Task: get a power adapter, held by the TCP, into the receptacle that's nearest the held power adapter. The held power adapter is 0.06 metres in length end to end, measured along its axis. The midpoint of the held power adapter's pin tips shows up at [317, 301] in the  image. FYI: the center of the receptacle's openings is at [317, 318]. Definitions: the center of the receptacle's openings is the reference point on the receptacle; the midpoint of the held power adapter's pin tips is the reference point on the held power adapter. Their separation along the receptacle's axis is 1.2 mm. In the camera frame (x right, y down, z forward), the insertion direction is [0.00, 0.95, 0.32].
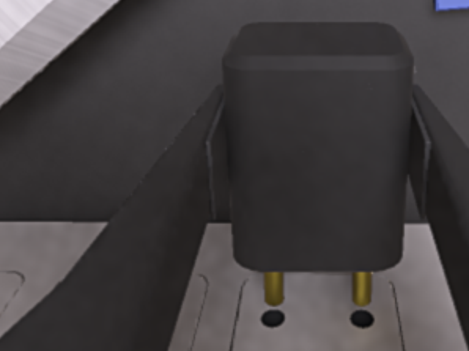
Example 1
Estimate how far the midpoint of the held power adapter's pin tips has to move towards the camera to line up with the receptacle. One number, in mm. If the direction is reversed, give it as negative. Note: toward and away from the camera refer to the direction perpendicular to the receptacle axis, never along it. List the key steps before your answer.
Tip at [317, 301], receptacle at [317, 318]
Gap along the axis ≈ 1.2 mm
Pushed straight in, it lands at [317, 305]
Its miss has a component of 13.0 px away from the camera
Scale that way ≈ 3.52 px/mm
Offset = 13.0 / 3.52 = 3.7 mm
=> 3.7
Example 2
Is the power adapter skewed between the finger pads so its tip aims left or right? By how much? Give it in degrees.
0°
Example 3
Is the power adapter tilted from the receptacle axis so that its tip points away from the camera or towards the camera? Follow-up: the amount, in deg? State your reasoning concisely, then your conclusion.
If it were straight, the power adapter would be seen about 47° from end-on
It's seen about 47° from end-on
Its back end leans 47 - 47 = 0°
=> 0°
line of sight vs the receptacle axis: 46°
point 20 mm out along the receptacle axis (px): [317, 239]
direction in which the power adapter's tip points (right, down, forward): [0.00, 0.95, 0.32]
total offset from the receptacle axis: 3.7 mm
